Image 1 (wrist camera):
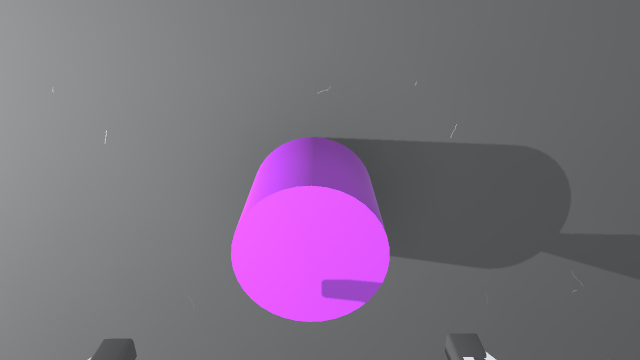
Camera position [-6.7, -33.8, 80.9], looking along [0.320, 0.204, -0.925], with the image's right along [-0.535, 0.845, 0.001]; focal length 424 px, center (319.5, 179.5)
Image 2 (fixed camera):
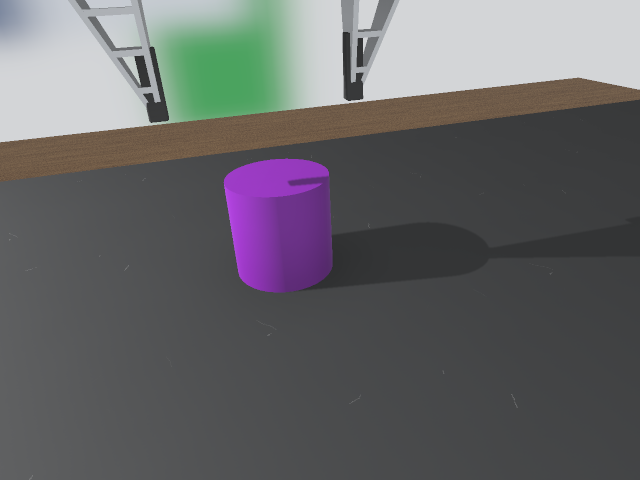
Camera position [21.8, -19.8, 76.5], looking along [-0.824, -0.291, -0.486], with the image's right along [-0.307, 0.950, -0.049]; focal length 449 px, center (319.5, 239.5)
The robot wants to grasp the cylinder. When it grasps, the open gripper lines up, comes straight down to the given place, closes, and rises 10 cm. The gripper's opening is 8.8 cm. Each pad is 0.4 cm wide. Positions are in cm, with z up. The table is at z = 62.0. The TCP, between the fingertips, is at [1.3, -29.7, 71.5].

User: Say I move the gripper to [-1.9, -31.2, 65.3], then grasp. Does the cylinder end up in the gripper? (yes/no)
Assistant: no

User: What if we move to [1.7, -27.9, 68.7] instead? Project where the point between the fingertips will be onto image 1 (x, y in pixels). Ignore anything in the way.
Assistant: [334, 315]

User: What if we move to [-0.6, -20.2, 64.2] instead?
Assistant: [493, 288]

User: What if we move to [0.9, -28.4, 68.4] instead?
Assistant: [333, 289]
